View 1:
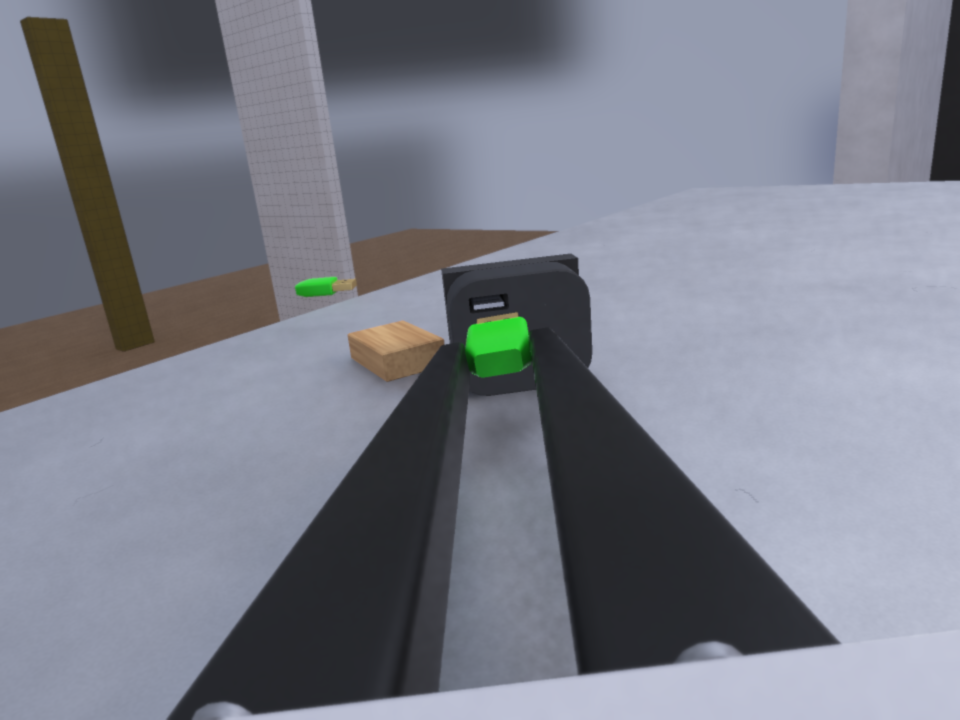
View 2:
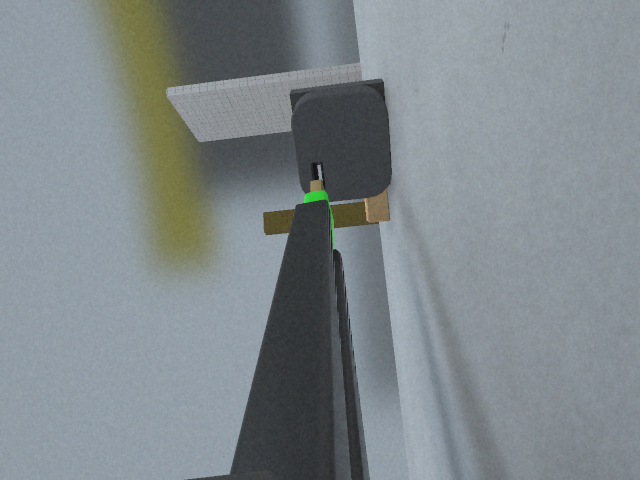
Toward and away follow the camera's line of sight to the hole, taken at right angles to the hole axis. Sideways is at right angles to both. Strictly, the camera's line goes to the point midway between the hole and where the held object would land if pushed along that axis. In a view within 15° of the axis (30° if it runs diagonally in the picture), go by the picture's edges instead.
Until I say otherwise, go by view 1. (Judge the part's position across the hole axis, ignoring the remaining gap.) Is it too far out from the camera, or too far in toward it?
Too far out from the camera, 1.0 mm.
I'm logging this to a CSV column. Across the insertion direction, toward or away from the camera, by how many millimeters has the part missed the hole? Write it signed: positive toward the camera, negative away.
-1.0
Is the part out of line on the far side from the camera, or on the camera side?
On the far side from the camera, 1.0 mm.
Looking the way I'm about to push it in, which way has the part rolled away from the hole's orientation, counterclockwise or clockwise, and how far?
Counterclockwise, 5.0°.
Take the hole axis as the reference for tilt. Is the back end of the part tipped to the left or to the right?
left
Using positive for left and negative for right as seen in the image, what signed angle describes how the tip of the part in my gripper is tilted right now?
-7.8°
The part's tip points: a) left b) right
b
